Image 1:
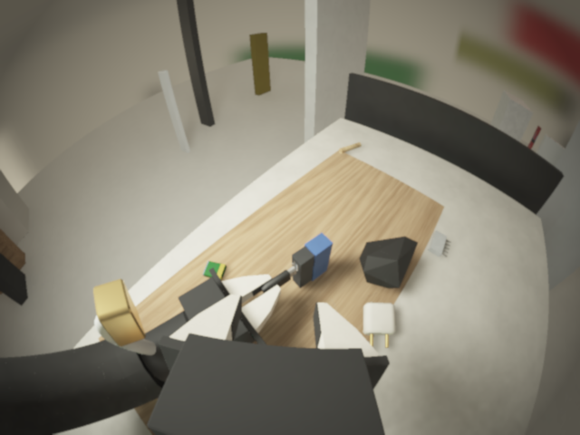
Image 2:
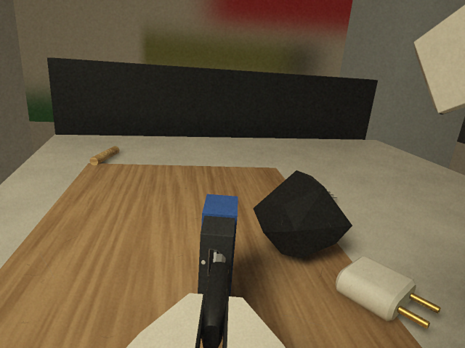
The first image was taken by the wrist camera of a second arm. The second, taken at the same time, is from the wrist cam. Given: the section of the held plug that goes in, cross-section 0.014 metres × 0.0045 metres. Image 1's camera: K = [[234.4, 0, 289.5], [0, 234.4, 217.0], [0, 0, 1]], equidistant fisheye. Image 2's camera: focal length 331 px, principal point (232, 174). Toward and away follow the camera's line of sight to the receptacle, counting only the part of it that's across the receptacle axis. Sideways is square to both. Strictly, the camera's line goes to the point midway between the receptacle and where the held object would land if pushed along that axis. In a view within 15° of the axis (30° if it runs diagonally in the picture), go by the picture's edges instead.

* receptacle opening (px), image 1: (295, 266)
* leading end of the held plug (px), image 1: (295, 270)
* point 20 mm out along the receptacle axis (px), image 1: (281, 276)
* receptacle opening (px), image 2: (214, 262)
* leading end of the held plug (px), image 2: (220, 265)
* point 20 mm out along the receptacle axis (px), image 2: (210, 289)
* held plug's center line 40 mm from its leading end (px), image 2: (211, 333)
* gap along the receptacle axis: 0.0035 m
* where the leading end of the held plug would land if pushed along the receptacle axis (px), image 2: (220, 261)
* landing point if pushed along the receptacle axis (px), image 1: (297, 268)
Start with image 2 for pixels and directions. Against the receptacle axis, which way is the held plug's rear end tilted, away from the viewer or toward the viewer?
away
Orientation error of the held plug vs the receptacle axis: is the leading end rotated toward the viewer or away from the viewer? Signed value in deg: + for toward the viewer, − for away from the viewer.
2
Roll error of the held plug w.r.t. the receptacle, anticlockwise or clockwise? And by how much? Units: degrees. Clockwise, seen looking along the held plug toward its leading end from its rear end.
clockwise, 1 degree
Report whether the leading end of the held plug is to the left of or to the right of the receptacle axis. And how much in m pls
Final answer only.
right, 0.0030 m
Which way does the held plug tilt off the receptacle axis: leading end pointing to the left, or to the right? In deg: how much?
right, 1 degree
